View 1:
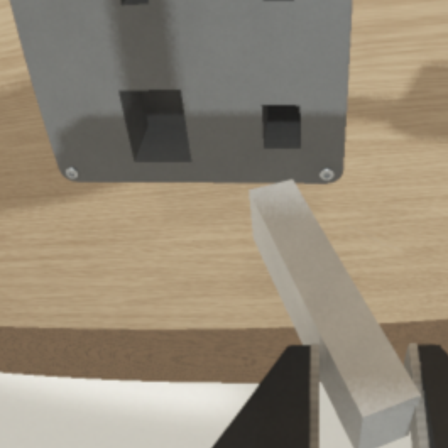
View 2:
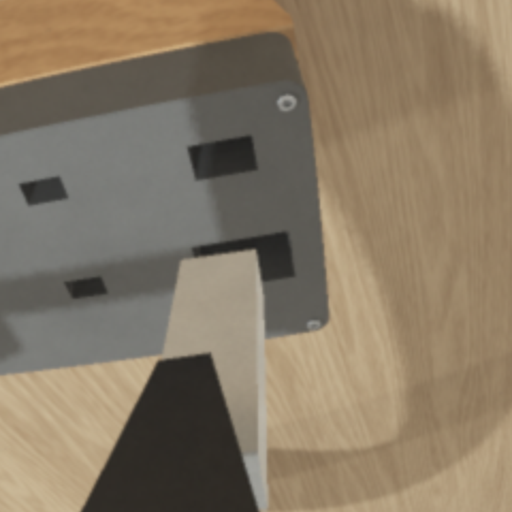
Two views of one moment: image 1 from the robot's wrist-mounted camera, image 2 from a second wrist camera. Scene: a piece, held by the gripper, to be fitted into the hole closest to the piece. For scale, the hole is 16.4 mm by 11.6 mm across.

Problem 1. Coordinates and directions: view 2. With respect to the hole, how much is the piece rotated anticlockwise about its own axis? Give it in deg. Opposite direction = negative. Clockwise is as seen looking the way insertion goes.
0

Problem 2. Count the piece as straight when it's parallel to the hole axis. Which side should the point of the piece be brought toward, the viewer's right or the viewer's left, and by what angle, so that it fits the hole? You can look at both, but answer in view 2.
The viewer's left, 4°

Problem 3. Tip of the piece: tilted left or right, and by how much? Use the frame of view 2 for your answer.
Right by 4°
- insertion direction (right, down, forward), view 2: [0.00, -0.68, 0.73]
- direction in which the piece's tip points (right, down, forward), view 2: [0.12, -0.37, 0.92]
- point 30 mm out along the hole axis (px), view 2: (233, 242)
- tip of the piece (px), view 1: (272, 209)
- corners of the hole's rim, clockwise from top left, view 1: (261, 105), (300, 105), (300, 148), (263, 148)
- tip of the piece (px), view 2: (222, 278)
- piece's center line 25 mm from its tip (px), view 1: (308, 279)
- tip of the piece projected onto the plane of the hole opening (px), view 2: (210, 161)
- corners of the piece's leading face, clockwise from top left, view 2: (181, 260), (255, 249), (263, 295), (190, 305)
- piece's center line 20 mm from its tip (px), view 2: (219, 325)
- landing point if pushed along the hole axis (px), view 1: (280, 118)
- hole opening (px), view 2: (223, 158)

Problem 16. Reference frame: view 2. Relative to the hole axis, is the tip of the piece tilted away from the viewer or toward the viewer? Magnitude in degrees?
away, 22°

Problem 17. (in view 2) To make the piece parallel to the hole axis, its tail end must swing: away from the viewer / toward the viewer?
away
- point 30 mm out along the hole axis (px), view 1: (276, 193)

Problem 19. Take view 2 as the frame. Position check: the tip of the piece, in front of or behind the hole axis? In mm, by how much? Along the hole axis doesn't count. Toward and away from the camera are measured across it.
behind, 1 mm
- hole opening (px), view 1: (281, 127)

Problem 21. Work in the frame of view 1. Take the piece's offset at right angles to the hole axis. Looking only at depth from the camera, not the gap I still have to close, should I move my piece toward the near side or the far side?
Toward the far side.
